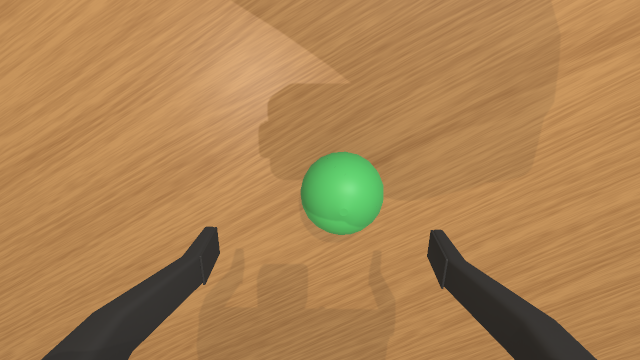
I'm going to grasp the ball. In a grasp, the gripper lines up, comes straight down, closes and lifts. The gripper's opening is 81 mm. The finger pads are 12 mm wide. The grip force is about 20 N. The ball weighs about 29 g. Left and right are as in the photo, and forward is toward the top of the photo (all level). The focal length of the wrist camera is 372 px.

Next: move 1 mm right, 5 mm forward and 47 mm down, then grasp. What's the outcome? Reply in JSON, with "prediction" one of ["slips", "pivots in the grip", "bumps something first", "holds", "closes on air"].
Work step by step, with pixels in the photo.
Open fingertips: (245, 182) and (408, 184)
Their height above the table: 38 mm
Way in: clear.
The fingers overlap it by 6 mm from their tips.
They meet a corner or a slope.
That's too steep for friction to hold.
Answer: {"prediction": "slips"}
